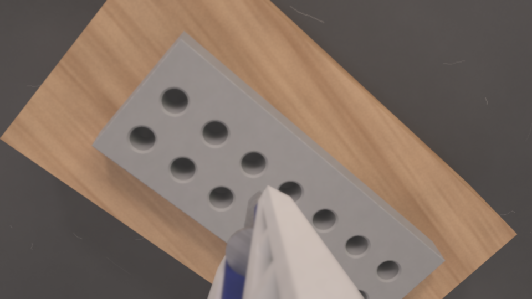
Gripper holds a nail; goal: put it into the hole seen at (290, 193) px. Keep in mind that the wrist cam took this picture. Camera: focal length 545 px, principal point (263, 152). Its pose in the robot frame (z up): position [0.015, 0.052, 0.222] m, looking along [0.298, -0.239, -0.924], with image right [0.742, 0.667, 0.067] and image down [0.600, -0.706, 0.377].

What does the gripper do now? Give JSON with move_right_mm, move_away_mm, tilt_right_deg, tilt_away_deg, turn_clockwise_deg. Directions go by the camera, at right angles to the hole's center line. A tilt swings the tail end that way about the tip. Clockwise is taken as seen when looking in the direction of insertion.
{"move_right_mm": 9.3, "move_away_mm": 12.7, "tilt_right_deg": 5, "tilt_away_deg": 5, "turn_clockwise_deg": 0}

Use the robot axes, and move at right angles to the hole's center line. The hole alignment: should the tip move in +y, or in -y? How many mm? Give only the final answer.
0.4 mm -y

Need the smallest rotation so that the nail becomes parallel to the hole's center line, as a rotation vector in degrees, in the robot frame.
[-1, 7, 0]

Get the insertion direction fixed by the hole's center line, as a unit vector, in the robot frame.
[0.00, 0.00, -1.00]

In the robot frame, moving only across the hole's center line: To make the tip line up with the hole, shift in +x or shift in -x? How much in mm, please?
15.7 mm +x

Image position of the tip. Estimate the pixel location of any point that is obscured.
(259, 192)

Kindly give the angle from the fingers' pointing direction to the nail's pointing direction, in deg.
3

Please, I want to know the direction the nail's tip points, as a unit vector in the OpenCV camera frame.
[0.03, -0.32, 0.95]

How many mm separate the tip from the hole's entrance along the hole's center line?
20.1 mm

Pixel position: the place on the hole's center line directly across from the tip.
(297, 223)

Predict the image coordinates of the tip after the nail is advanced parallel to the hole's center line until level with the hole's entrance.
(255, 165)
